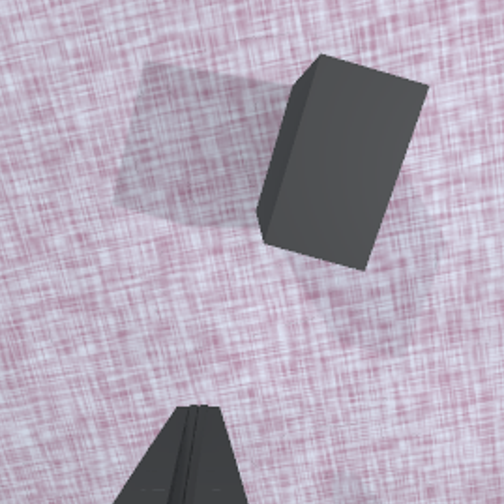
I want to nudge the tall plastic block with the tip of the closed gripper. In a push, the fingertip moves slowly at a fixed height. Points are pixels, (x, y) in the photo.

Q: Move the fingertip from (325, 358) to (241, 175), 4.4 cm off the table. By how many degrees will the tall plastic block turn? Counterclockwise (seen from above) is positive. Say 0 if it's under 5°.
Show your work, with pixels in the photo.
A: In the photo, it goes mostly up.
The center of mass is at (322, 163). Projected to the push's height, it's at (327, 164).
The push's line passes left of the center of mass.
Pushing up, left of the center of mass, turns it clockwise.
Answer: -39
